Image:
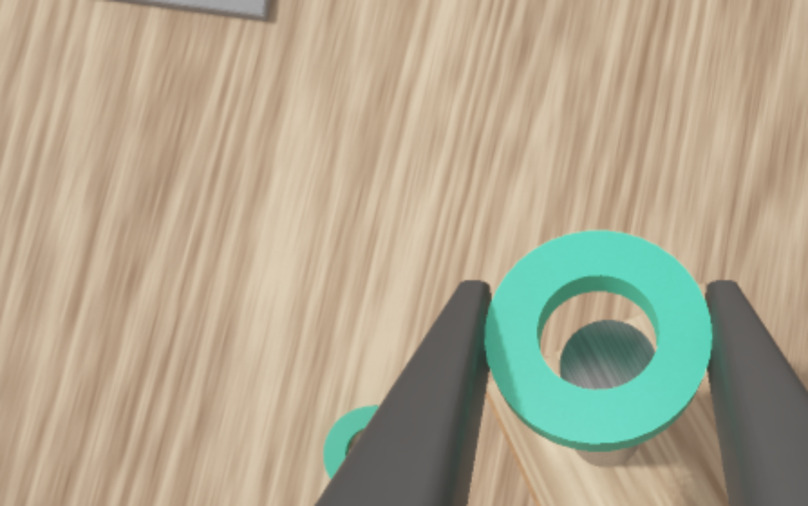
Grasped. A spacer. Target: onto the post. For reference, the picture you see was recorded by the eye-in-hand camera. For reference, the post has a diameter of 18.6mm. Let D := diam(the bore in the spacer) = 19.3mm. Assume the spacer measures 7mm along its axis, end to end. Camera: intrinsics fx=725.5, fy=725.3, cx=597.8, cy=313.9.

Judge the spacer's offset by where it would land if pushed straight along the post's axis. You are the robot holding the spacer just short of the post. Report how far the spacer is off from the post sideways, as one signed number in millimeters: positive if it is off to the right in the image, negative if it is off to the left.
-2 mm

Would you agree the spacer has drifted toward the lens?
Yes

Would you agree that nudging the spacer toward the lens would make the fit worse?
Yes

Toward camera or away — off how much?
2 mm toward the camera.
